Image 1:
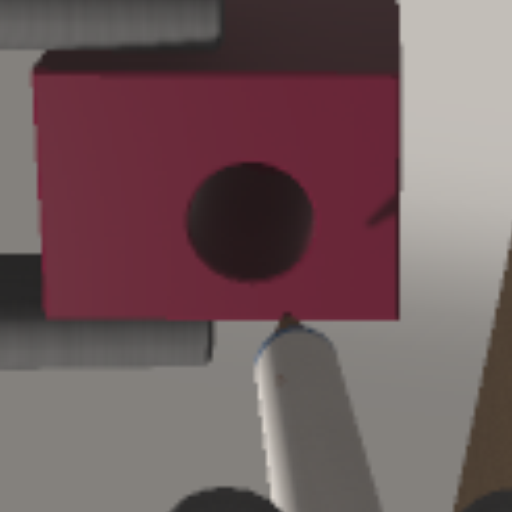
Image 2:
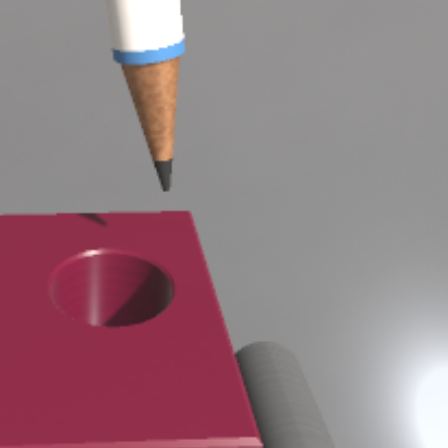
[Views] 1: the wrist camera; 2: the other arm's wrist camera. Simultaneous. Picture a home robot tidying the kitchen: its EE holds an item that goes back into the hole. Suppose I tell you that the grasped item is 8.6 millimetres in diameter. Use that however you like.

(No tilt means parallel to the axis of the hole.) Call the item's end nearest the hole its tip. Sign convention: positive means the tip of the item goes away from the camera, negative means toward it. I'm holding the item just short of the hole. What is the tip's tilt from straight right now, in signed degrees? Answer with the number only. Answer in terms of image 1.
9

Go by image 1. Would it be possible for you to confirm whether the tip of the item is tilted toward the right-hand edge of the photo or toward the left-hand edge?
It is tilted toward the left-hand edge.

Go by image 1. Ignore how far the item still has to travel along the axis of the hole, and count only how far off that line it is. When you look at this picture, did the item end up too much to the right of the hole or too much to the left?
right

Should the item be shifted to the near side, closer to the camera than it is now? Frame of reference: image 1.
Yes

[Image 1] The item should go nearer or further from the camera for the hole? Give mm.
Nearer, 6.3 mm.
